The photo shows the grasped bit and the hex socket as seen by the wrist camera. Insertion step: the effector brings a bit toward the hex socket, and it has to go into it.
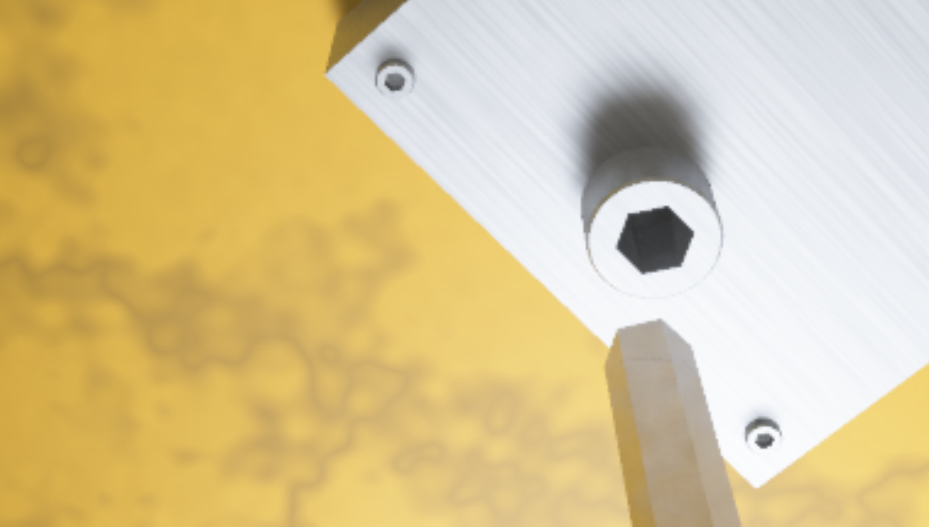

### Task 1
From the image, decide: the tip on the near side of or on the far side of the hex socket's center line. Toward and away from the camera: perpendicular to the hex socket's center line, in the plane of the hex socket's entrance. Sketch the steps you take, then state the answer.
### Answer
Tip at [647, 353], hex socket at [654, 240]
Gap along the axis ≈ 24.9 mm
Pushed straight in, it lands at [621, 219]
Its miss has a component of 26.6 px to the near side
Scale that way ≈ 8.29 px/mm
Offset = 26.6 / 8.29 = 3.2 mm
Answer: near side

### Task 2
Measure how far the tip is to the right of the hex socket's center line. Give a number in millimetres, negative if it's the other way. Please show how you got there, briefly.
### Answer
Tip at [647, 353], hex socket at [654, 240]
Gap along the axis ≈ 24.9 mm
Pushed straight in, it lands at [621, 219]
Its miss has a component of 28.7 px left
Scale that way ≈ 9.35 px/mm
Offset = 28.7 / 9.35 = 3.1 mm
Answer: -3.1

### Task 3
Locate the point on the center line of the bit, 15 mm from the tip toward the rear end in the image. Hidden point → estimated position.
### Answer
[670, 458]

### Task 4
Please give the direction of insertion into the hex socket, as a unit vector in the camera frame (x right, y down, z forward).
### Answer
[0.02, -0.31, 0.95]

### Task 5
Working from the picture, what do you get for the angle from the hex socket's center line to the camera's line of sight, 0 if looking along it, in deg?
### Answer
30

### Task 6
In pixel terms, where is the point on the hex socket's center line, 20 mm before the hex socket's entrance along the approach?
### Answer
[679, 346]

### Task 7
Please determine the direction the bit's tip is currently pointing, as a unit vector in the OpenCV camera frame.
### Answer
[0.00, -0.31, 0.95]
